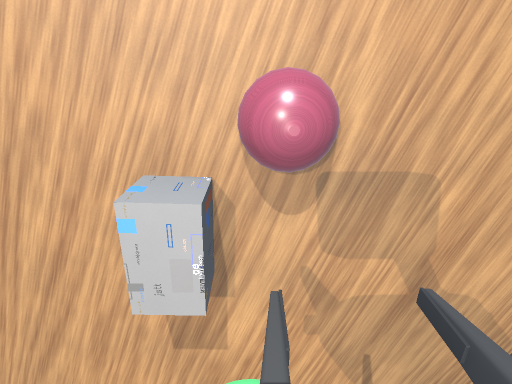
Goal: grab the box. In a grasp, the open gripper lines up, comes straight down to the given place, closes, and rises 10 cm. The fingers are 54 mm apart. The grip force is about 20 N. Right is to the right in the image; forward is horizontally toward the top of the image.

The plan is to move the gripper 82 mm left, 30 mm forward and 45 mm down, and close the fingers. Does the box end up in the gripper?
Yes

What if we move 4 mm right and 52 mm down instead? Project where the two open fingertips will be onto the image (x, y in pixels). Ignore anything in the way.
(279, 230) and (374, 229)

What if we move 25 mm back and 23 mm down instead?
(275, 304) and (382, 302)
